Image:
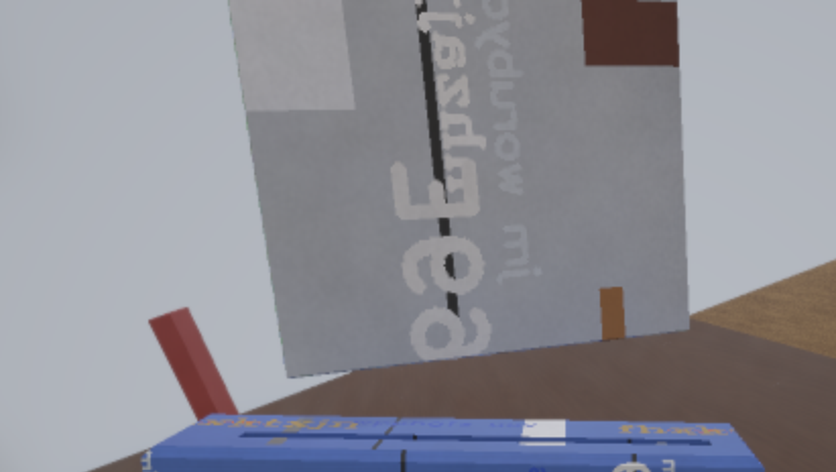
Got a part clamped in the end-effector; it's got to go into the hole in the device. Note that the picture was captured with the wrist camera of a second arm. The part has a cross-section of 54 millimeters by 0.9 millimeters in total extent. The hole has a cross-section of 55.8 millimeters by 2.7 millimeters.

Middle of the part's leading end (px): [505, 352]
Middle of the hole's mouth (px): [476, 438]
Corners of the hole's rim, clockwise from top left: [238, 437], [245, 431], [708, 440], [712, 445]
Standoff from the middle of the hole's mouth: 8.9 mm
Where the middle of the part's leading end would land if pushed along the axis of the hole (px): [505, 421]
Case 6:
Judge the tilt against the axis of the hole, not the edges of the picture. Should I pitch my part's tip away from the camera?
Yes.
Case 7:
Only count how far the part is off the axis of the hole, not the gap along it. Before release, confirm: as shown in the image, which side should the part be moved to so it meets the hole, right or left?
Left
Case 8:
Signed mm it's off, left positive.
-3.7 mm
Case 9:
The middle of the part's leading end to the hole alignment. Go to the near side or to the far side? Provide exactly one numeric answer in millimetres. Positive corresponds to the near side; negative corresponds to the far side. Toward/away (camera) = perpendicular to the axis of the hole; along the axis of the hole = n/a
9.4
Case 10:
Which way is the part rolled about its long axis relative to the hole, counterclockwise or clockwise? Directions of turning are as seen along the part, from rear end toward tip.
Counterclockwise
